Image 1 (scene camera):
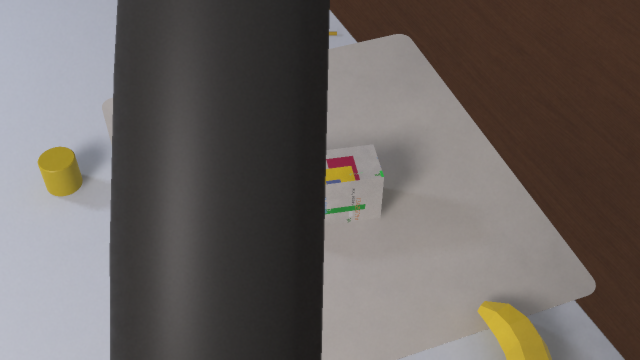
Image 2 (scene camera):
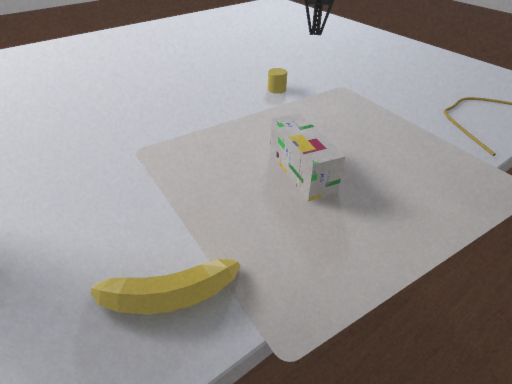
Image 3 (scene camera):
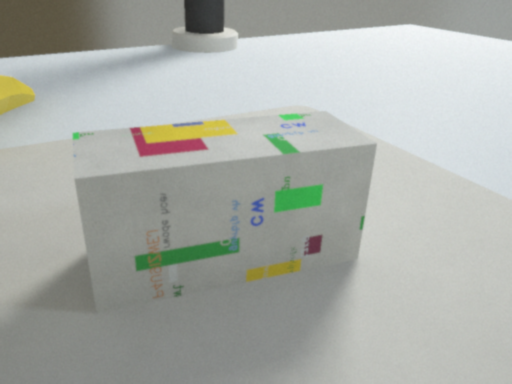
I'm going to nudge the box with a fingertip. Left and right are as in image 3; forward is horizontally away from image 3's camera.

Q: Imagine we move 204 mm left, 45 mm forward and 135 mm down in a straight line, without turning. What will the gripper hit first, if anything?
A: Nothing
